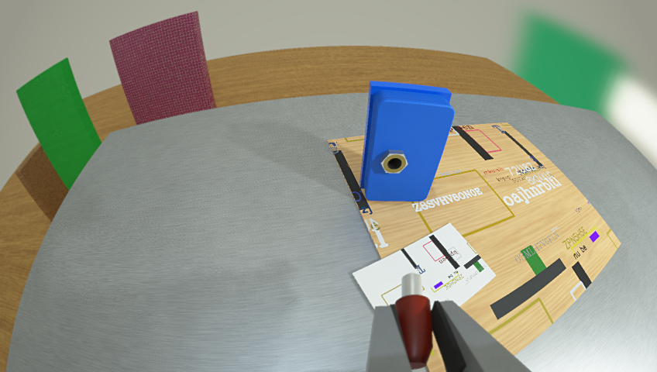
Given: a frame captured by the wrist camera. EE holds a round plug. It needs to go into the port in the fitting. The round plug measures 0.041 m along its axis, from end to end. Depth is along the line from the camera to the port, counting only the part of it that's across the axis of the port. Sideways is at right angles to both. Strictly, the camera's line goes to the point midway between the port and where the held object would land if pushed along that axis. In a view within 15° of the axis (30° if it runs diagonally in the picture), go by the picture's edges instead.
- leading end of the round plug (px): x=411, y=276
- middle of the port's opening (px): x=394, y=163
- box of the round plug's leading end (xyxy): [404, 272, 418, 280]
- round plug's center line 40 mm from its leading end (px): x=412, y=363
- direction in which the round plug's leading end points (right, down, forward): [0.17, -0.56, 0.81]
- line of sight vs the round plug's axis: 54°
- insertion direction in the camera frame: [0.03, -0.69, 0.72]
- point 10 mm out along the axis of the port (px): x=397, y=174
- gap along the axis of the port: 78.8 mm
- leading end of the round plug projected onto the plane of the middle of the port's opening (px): x=388, y=163
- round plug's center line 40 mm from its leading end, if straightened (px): x=422, y=366
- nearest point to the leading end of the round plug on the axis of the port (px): x=419, y=276

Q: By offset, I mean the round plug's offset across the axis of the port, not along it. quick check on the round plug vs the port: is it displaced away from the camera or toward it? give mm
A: toward the camera, 1.6 mm

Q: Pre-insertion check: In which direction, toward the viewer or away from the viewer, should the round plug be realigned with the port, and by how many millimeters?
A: Away from the viewer, 1.6 mm

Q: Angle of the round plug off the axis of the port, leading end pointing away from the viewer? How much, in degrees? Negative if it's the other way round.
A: 11

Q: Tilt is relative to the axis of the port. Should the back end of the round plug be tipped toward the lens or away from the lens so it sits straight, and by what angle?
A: Away from the lens, 11°

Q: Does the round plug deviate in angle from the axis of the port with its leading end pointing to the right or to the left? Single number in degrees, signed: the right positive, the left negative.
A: 5
